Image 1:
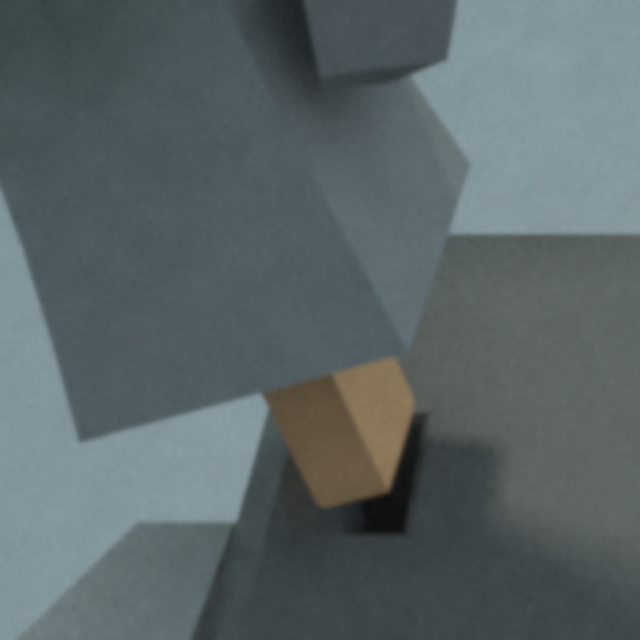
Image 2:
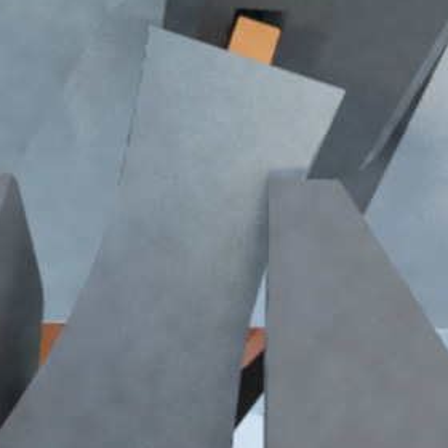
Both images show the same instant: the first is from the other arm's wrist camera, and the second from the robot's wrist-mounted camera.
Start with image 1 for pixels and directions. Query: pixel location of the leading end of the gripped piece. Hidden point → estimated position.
x=370, y=455
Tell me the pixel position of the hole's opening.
x=374, y=471
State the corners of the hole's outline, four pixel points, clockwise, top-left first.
x=347, y=417, x=422, y=417, x=404, y=529, x=322, y=529
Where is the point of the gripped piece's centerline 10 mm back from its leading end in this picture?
x=272, y=251
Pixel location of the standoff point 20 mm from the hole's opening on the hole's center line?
x=306, y=31
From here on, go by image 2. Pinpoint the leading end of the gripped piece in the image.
x=250, y=54
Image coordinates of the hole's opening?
x=250, y=41
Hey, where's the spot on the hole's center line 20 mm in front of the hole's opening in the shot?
x=260, y=288
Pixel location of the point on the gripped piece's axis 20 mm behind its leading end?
x=179, y=272
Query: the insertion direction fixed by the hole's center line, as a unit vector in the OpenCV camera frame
[-0.04, -0.93, 0.36]
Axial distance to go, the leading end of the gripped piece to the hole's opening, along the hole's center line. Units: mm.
1.0 mm
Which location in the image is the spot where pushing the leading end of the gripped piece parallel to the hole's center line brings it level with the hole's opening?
x=249, y=43
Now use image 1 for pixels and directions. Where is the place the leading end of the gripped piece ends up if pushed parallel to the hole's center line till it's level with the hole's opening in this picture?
x=373, y=473
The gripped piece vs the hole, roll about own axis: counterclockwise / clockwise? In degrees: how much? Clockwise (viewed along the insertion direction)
1.0 degrees clockwise
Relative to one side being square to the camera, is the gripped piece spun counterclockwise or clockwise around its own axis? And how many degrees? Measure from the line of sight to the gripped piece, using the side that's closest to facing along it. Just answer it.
22.1 degrees clockwise
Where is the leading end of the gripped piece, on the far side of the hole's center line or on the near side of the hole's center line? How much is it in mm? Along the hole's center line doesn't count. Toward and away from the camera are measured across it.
0.1 mm to the near side
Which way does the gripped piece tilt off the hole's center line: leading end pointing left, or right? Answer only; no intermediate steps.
Right
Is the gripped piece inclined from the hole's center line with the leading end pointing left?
No
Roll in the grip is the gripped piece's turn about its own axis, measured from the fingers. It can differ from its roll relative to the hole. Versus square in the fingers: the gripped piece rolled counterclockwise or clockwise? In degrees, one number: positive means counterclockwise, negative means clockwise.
-11.7
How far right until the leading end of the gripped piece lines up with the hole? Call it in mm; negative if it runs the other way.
0.1
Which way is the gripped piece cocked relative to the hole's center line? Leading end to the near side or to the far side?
Near side
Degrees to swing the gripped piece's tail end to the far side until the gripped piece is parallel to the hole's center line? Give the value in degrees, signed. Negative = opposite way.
-11.2
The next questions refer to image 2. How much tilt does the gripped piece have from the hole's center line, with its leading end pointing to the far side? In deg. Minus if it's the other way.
10.8
